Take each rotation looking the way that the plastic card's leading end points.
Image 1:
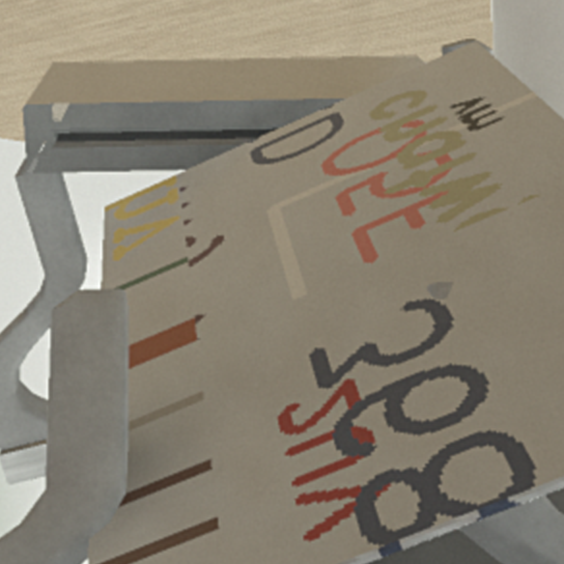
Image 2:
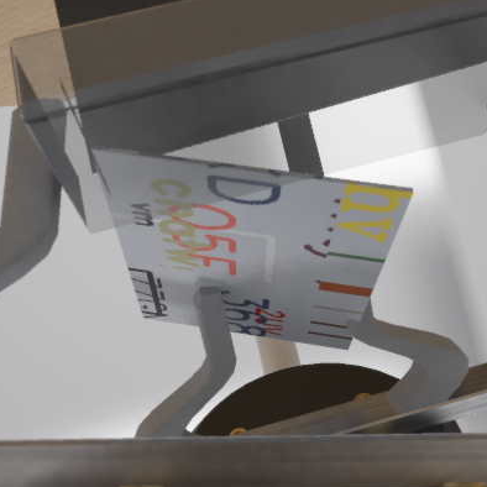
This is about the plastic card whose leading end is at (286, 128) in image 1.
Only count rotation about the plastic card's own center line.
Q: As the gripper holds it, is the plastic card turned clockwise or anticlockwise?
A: anticlockwise
